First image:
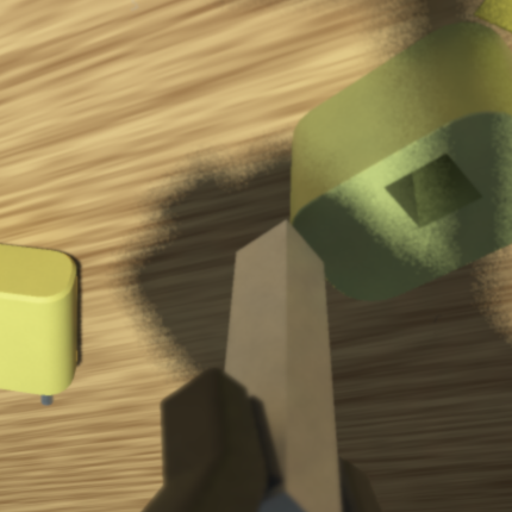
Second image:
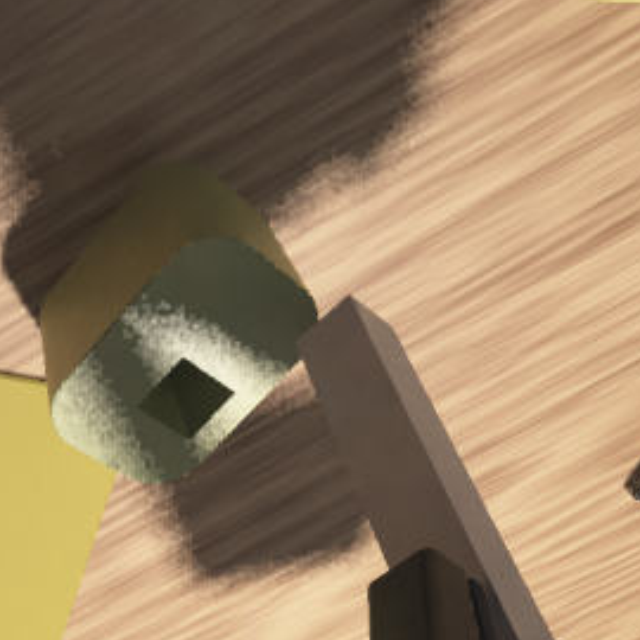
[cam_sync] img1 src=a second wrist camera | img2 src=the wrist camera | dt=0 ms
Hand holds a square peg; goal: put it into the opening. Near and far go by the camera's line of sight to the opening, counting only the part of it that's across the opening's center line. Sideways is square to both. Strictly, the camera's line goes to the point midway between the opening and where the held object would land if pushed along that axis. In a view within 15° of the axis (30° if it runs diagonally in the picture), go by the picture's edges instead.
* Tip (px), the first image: (279, 257)
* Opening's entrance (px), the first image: (432, 192)
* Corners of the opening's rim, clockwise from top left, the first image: (383, 187), (446, 152), (483, 197), (420, 228)
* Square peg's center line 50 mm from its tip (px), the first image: (277, 413)
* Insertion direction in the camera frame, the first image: [0.21, -0.69, 0.69]
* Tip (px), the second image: (343, 334)
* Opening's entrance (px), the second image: (186, 399)
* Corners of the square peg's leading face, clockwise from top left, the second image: (294, 341), (349, 293), (392, 326), (339, 371)
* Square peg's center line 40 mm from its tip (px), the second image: (429, 516)
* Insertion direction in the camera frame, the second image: [-0.21, -0.60, 0.77]
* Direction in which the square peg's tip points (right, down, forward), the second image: [-0.23, -0.74, 0.63]
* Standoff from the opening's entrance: 8.1 mm
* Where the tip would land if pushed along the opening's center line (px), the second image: (330, 311)
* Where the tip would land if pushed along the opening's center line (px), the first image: (280, 232)
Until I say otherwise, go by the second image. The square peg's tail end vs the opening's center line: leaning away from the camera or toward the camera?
Away
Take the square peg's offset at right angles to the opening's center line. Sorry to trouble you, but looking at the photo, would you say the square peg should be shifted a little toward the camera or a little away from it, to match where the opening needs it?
away
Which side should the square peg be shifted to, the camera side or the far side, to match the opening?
The far side, 4.0 mm.
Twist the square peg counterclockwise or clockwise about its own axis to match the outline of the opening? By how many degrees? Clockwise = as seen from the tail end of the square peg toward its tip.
0.0 degrees
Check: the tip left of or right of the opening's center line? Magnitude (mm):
Right, 29.7 mm
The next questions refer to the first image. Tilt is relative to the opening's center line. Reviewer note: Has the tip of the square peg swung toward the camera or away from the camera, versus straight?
The tip has swung 11.5° away from the camera.
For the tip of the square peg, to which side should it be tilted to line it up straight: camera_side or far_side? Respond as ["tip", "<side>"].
["tip", "camera_side"]
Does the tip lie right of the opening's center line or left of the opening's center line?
Left
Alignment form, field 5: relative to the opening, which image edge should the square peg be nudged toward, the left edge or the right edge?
Right edge
